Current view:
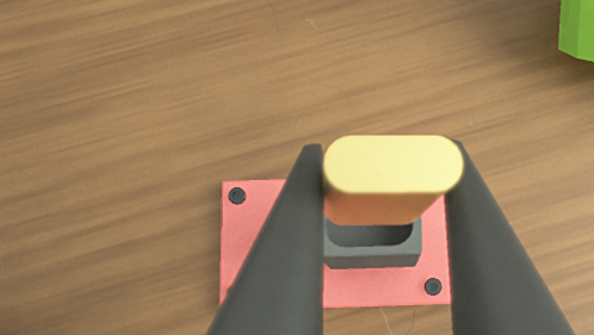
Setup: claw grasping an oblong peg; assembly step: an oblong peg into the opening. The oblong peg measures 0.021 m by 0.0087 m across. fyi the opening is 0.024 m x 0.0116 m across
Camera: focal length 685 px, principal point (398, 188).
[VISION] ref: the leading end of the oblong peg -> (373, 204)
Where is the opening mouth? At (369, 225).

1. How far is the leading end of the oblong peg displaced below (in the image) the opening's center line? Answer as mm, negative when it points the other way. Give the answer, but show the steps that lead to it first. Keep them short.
Tip at (373, 204), opening at (369, 225)
Gap along the axis ≈ 43.0 mm
Pushed straight in, it lands at (376, 232)
Its miss has a component of 7.5 px down in the image
Scale that way ≈ 3.69 px/mm
Offset = 7.5 / 3.69 = 2.0 mm
Answer: 2.0
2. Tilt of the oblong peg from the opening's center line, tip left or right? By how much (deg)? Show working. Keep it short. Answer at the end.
Tip at (373, 204)
30 mm back along its center line: (387, 175)
If it were straight, that would be at (369, 171)
The difference has a component of 18.2 px right
At about 6.08 px/mm, that's 18.2 / 6.08 = 3.0 mm
Its tail end leans asin(3.0 / 30) = 6° that way, so its tip points left
Answer: 6° left
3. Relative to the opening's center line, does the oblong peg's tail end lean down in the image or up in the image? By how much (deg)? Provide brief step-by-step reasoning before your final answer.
Tip at (373, 204)
30 mm back along its center line: (387, 175)
If it were straight, that would be at (369, 171)
The difference has a component of 3.6 px down in the image
At about 5.93 px/mm, that's 3.6 / 5.93 = 0.6 mm
Its tail end leans asin(0.6 / 30) = 1° that way, so its tip points up in the image
Answer: 1° down
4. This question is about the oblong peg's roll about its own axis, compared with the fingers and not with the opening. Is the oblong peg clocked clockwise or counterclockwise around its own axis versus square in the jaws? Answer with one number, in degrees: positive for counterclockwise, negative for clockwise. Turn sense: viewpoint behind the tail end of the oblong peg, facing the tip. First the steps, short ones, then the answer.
Across its tip, its midline runs from (323, 204) to (422, 203)
Square in the fingers, that would run from (323, 204) to (422, 203)
So it's rolled about 0°
Answer: 0
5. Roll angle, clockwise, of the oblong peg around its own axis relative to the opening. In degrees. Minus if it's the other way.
0
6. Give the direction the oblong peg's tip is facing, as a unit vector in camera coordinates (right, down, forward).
[-0.11, 0.18, 0.98]
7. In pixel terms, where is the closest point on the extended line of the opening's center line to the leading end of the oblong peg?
(363, 194)
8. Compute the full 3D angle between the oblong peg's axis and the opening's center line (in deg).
6
